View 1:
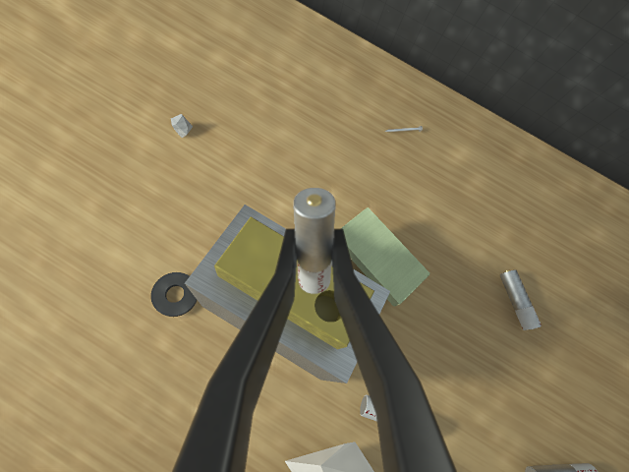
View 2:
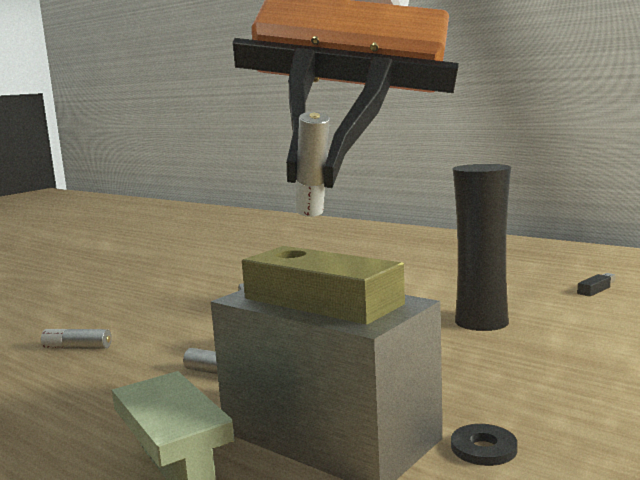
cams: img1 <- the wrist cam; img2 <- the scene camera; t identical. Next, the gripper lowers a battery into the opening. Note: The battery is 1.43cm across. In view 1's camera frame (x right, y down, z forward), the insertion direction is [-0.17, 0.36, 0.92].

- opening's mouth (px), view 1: (330, 305)
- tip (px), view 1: (314, 280)
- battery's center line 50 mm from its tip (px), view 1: (314, 201)
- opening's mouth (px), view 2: (291, 254)
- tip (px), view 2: (309, 210)
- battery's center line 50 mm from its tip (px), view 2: (314, 117)
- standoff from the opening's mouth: 25 mm
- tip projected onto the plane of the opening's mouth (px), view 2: (311, 257)
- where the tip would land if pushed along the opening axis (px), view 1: (306, 291)
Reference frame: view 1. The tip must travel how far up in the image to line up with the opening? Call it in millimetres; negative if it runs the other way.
-7
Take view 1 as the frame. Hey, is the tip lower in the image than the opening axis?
no
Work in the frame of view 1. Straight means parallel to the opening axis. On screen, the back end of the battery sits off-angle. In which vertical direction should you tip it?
Down
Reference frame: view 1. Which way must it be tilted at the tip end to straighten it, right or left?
left
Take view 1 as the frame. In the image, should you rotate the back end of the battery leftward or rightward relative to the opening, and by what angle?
Rightward, 9°
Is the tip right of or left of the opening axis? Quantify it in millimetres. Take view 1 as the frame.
left, 12 mm
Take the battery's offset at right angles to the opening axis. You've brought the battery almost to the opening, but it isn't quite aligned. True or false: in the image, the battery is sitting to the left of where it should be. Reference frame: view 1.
True
